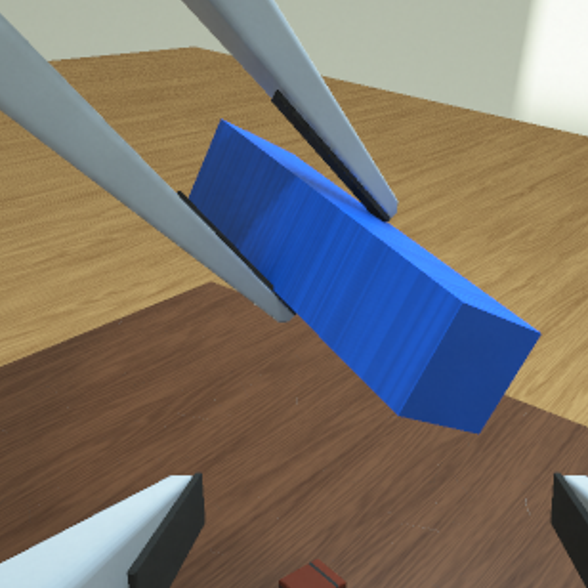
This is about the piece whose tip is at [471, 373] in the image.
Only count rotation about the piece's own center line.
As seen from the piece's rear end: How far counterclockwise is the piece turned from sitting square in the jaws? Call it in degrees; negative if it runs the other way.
-24
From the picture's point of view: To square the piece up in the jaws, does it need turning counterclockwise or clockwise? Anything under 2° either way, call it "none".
clockwise
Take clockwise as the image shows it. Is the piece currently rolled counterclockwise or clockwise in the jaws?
counterclockwise
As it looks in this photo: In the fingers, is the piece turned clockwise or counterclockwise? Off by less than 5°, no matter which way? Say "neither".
counterclockwise
